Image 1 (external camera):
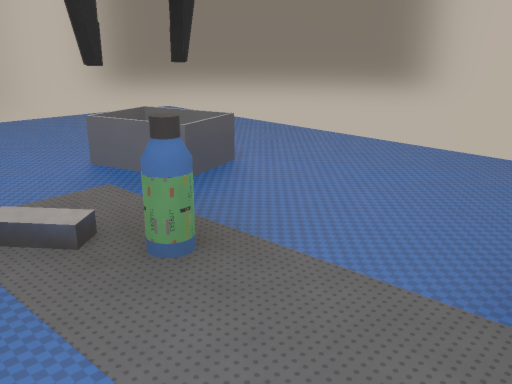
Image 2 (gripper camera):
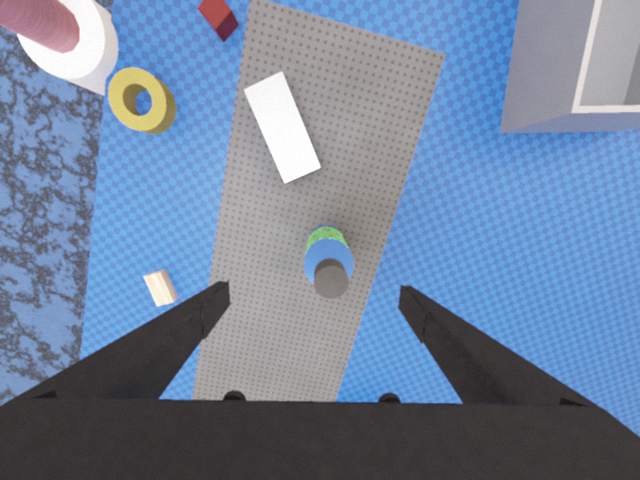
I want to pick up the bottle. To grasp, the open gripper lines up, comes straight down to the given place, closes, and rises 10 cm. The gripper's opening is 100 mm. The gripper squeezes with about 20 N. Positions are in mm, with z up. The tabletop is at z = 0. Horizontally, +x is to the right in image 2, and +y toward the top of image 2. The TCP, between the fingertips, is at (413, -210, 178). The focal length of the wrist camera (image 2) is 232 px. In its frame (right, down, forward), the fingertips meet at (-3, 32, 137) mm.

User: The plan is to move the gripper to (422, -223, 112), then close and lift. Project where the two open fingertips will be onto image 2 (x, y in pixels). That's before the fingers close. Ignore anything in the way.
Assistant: (268, 272) and (382, 274)

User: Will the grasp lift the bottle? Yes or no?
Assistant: Yes
